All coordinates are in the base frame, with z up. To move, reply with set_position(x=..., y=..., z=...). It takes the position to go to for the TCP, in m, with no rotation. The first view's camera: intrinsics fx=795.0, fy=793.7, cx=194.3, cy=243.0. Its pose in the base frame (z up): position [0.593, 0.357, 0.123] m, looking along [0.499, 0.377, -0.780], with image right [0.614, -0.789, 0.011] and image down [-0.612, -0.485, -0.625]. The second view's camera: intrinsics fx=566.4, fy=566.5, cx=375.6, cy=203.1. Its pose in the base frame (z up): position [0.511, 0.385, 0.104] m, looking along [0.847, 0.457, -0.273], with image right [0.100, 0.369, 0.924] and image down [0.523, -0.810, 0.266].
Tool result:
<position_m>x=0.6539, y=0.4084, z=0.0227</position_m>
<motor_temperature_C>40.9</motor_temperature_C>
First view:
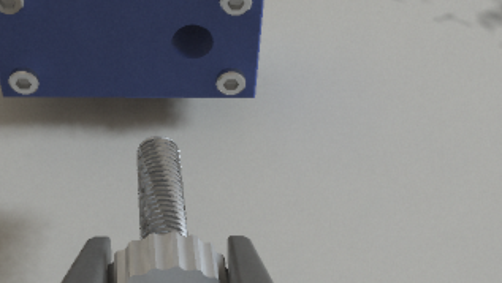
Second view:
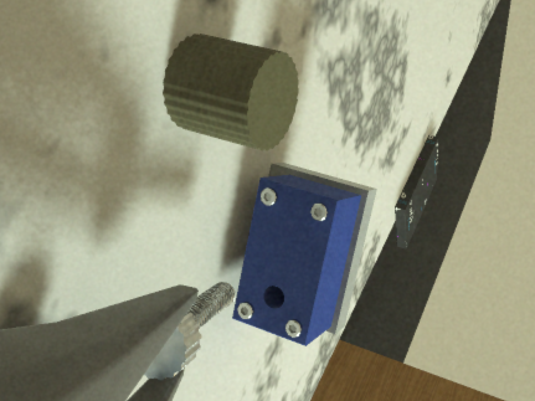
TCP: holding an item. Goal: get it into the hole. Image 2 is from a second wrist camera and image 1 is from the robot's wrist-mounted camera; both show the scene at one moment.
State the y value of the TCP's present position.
0.4084
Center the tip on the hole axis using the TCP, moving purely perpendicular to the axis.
set_position(x=0.6579, y=0.4033, z=0.0279)
